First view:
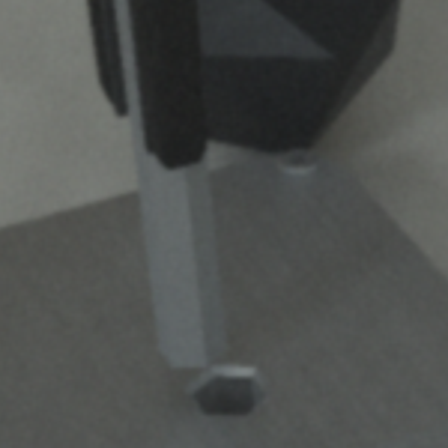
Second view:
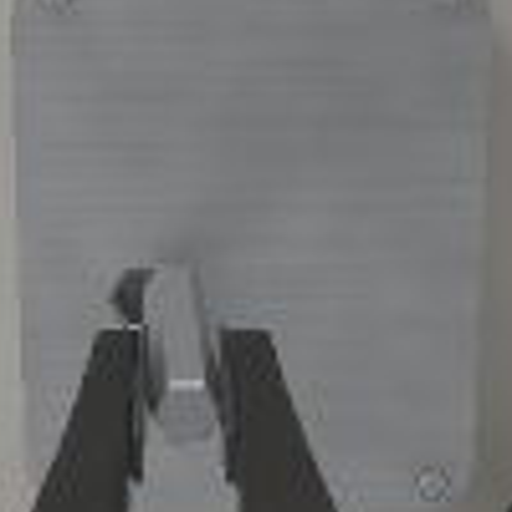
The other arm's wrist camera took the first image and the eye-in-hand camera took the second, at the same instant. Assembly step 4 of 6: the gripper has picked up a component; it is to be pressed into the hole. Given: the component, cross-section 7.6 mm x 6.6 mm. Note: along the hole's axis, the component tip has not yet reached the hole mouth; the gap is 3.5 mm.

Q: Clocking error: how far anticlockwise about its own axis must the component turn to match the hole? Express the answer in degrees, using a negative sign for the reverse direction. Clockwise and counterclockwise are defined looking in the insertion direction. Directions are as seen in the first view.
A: 0

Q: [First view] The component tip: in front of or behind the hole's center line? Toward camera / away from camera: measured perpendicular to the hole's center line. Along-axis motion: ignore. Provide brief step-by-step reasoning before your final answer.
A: The first view: tip at [193, 353], hole at [229, 390]
The second view: tip at [172, 289], hole at [145, 300]
Let g be the gap along the axis, d the offset away from the first view's camera, and s the offset to the right in the first view
s ≈ -3.5 mm
In the first view it looks 4.4 mm out along the axis: 0.79 g + 0.61 d + 0.01 s = 4.4
In the second view it looks 3.2 mm across the axis (right is positive): 0.99 d - 0.17 s = 3.2
Solving: g = 3.6 mm, d = 2.6 mm
=> Behind
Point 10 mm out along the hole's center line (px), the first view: [222, 317]
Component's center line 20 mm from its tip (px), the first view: [175, 193]
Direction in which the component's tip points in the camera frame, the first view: [0.03, 0.77, 0.64]
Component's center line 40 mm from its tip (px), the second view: [184, 395]
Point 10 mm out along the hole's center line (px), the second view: [141, 322]
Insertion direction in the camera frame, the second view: [0.04, -0.25, 0.97]
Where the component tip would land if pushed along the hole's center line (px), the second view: [173, 282]
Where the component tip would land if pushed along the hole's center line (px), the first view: [196, 378]
